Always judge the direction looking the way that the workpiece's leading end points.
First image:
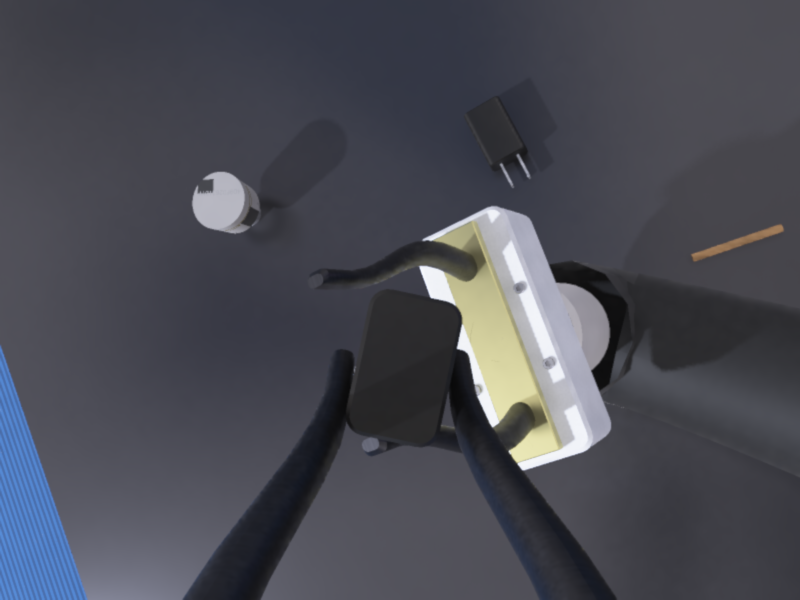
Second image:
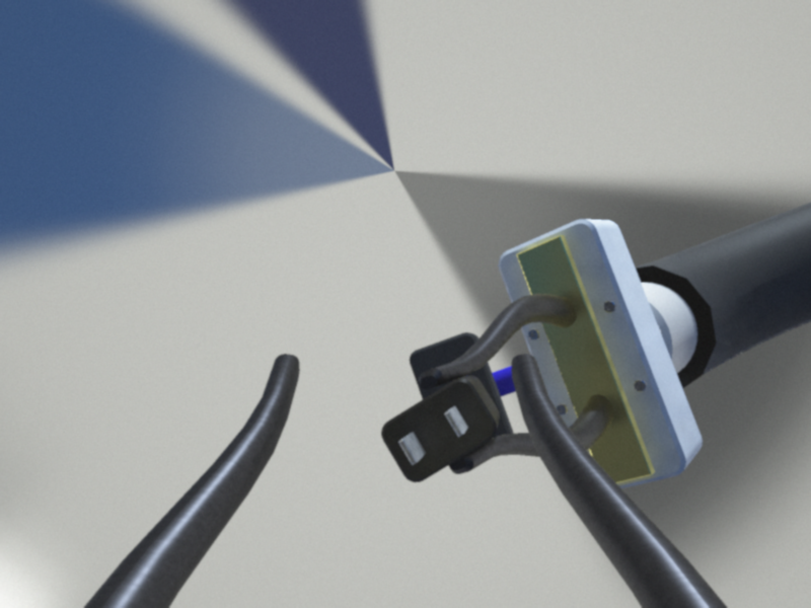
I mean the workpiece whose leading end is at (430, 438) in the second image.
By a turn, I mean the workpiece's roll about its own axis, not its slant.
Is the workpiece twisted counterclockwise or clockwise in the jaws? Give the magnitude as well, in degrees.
12° clockwise
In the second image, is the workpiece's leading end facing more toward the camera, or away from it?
toward
